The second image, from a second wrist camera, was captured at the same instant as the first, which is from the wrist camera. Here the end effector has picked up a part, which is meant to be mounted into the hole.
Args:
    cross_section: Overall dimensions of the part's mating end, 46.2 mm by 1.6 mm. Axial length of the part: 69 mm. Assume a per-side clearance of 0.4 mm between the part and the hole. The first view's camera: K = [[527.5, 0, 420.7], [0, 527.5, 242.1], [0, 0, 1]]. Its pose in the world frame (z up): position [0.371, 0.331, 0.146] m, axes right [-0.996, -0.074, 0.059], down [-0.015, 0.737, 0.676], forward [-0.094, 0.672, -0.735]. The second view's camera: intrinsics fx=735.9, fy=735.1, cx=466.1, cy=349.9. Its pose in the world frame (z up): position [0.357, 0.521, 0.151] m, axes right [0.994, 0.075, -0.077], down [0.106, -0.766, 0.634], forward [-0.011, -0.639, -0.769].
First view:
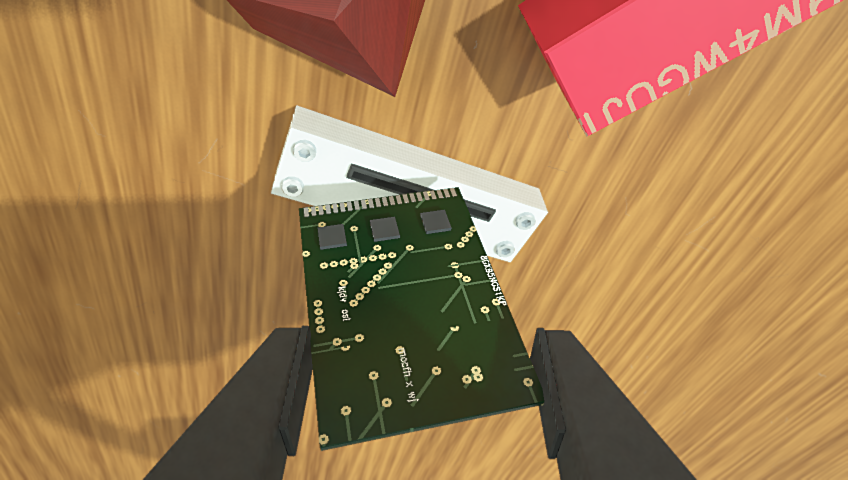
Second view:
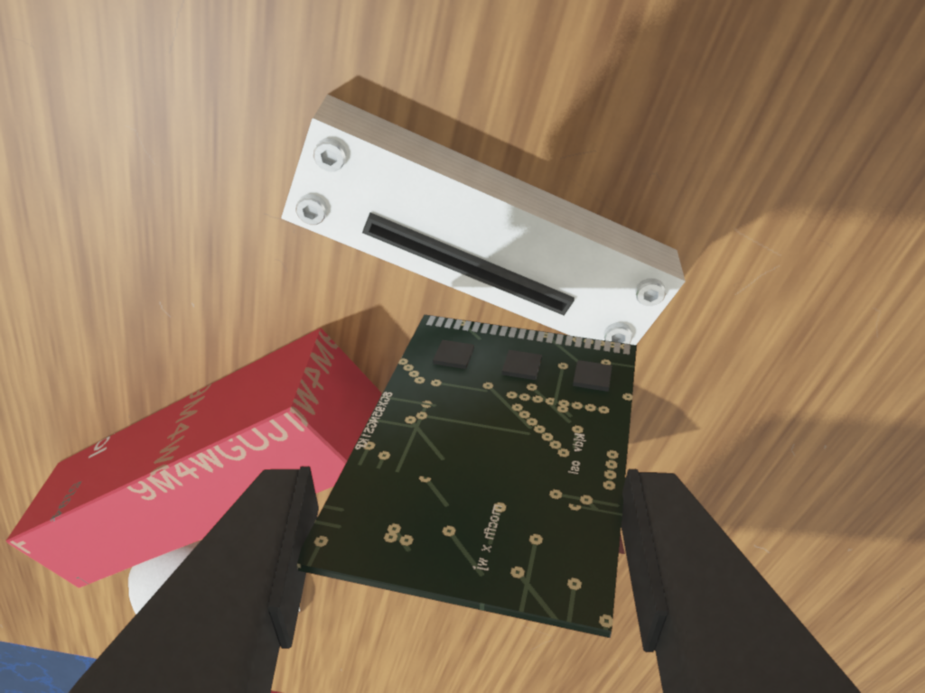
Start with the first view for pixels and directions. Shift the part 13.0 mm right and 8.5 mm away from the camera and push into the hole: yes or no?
No. Tilt the part's rear end 9.0 degrees left and 3.9 degrees toward the camera, pivoting on its leading end. Turn it 23.4 degrees clockwise, as seen from its rear end. Then make that move, and push it straight in.
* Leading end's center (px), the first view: (380, 198)
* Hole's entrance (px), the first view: (424, 196)
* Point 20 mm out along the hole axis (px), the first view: (428, 239)
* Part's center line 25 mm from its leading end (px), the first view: (396, 262)
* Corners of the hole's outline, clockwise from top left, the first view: (353, 171), (491, 214), (487, 219), (351, 177)
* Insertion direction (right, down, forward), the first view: [-0.06, -0.68, 0.73]
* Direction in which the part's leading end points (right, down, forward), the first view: [-0.21, -0.71, 0.67]
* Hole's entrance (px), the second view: (470, 268)
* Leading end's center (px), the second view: (527, 331)
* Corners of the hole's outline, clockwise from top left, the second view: (371, 223), (567, 303), (562, 311), (368, 231)
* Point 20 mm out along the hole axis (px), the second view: (462, 323)
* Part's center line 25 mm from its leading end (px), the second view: (505, 404)
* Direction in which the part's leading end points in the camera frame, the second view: [0.23, -0.57, 0.79]
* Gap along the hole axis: 11.0 mm
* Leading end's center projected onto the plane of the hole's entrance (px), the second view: (528, 301)
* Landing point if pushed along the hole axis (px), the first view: (380, 176)
